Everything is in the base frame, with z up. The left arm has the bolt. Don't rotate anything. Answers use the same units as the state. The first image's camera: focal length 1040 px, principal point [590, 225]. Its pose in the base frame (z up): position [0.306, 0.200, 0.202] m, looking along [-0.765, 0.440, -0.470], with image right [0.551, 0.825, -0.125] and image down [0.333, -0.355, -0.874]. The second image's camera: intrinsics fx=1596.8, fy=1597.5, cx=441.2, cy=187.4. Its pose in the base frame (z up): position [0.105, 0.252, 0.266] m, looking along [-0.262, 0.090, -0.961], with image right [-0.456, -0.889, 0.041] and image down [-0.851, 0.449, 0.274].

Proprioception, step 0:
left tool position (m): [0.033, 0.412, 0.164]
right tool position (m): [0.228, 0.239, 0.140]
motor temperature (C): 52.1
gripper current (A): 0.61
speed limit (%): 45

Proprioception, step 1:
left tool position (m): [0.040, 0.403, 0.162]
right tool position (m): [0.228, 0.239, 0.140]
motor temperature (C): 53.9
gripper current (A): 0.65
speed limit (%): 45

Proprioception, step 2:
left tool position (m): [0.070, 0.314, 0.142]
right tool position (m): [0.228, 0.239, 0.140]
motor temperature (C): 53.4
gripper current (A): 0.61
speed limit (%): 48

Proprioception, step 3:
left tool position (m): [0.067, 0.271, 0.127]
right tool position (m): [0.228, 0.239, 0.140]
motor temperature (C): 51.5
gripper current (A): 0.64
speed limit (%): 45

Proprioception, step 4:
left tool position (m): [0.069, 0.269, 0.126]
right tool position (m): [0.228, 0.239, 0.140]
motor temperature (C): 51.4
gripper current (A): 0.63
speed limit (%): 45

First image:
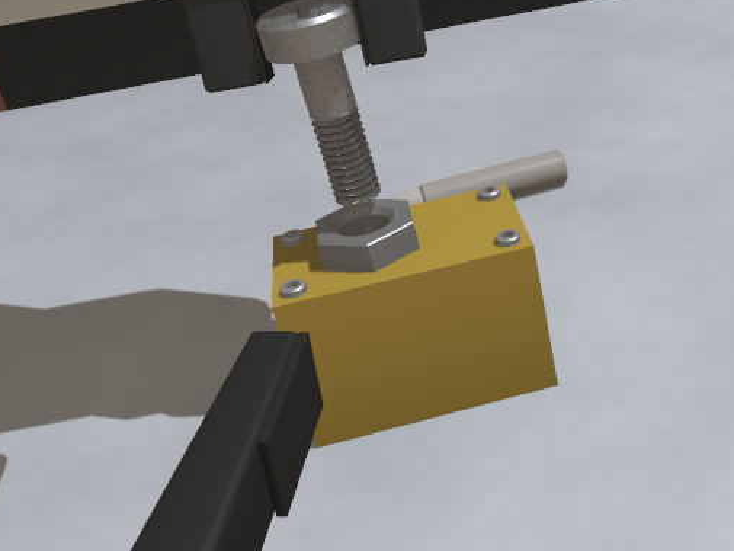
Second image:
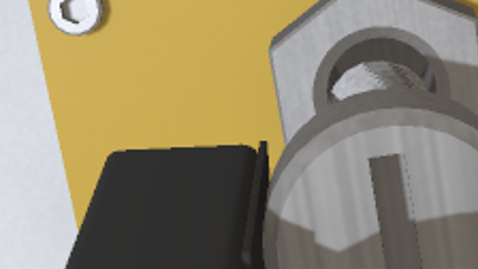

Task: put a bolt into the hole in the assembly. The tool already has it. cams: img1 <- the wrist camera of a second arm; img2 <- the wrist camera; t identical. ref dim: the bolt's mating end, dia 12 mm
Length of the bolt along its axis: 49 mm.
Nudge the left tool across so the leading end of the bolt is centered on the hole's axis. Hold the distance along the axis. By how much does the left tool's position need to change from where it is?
[0.000, 0.000, 0.000]
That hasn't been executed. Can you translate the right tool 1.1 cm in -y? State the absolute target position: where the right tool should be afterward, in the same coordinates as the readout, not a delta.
[0.228, 0.228, 0.140]
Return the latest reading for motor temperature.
51.4 C
